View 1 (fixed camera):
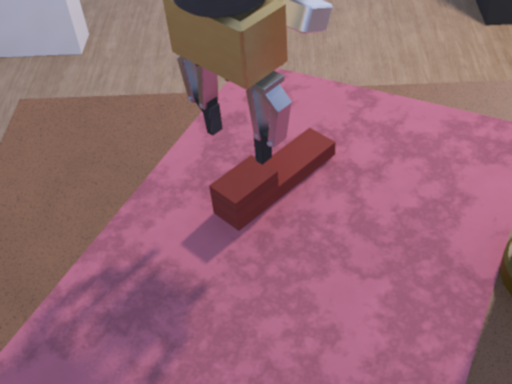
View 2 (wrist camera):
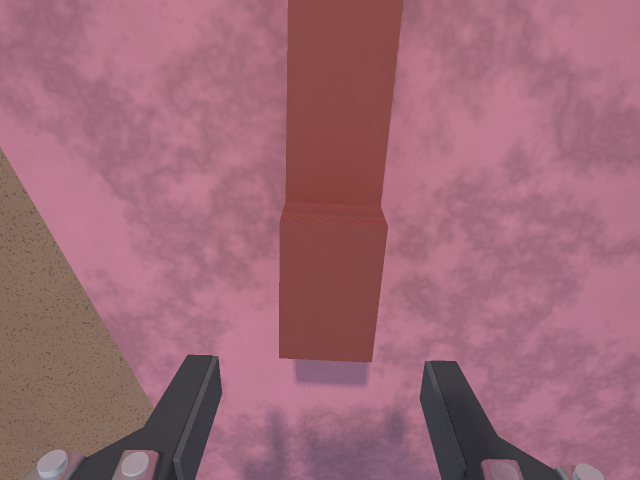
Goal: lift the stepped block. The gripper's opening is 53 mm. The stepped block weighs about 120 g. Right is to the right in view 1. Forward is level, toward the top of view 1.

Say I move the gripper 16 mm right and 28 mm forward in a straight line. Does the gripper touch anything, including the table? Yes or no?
No
